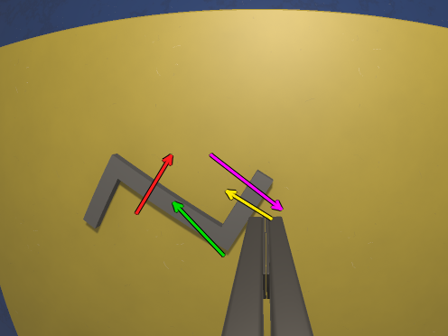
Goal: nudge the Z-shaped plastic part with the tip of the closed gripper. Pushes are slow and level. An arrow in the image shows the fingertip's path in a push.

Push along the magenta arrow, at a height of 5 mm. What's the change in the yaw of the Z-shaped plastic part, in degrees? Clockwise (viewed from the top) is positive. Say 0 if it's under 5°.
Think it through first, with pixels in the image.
The push goes from (211, 155) to (280, 208).
In the image, it goes mostly right.
The center of mass is at (169, 201).
The push's line passes above the center of mass.
Pushing right, above the center of mass, turns it clockwise.
Answer: 16
